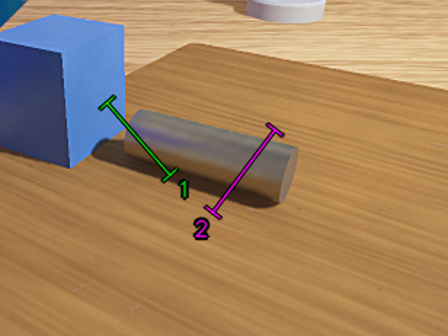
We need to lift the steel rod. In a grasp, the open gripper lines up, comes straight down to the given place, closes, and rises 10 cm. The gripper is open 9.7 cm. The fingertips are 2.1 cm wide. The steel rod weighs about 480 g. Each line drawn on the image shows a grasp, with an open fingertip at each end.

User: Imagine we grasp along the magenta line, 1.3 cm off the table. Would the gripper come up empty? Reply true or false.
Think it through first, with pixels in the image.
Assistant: Open fingertips: (213, 212) and (275, 129)
Way in: clear.
The fingers overlap it by 1.6 cm from their tips.
Width at the pads: 2.9 cm
Once gripped, the pads press on it head-on.
Weight: about 480 g
Center of mass: (207, 152), 2.3 cm horizontally from the middle of where it's gripped
The pads can hold that.
Answer: false
